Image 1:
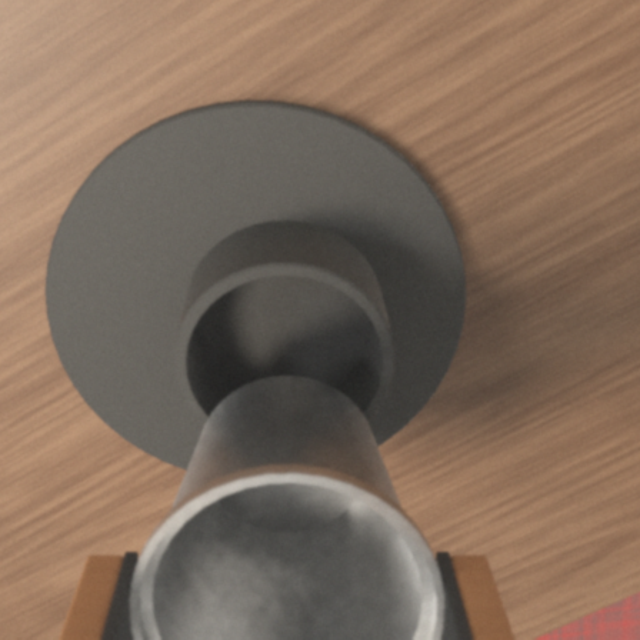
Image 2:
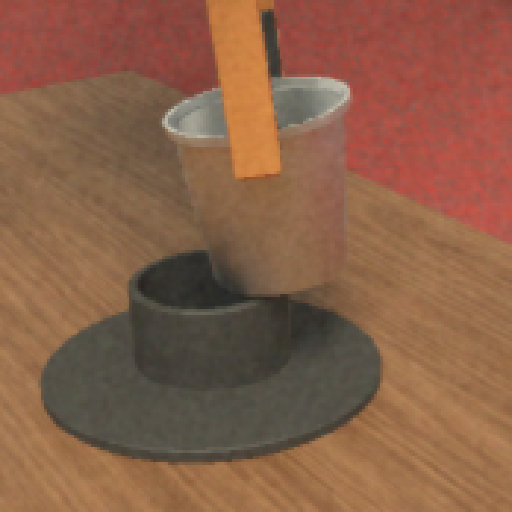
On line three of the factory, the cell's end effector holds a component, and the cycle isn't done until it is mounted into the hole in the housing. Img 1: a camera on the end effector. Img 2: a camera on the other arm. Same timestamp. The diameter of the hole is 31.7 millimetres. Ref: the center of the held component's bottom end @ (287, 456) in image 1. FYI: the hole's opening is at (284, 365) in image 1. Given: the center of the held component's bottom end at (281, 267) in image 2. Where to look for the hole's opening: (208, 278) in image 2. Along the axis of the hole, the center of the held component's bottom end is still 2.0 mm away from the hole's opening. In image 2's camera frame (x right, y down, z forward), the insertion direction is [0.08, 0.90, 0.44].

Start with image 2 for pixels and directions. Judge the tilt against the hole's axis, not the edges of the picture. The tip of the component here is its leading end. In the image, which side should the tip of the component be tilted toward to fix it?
Left

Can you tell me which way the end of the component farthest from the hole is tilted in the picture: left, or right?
Left

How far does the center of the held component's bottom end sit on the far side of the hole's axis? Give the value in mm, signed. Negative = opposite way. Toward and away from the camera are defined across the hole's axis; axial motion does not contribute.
-0.8

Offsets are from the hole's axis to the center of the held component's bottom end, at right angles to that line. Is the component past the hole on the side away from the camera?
No
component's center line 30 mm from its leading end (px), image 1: (287, 578)
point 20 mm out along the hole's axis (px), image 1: (285, 440)
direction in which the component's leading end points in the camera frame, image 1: [0.00, -0.26, 0.97]
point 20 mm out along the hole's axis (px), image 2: (202, 192)
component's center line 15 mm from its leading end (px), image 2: (271, 203)
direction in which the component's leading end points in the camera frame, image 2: [0.18, 0.88, 0.43]
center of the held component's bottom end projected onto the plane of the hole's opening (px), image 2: (281, 275)
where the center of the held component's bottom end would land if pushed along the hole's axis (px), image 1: (286, 449)

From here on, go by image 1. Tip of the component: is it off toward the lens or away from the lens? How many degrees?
Away from the lens, 5.8°

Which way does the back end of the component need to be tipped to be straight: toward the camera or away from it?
The back end needs to be tipped away from the camera.

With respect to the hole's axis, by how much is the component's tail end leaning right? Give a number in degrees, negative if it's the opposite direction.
-0.5
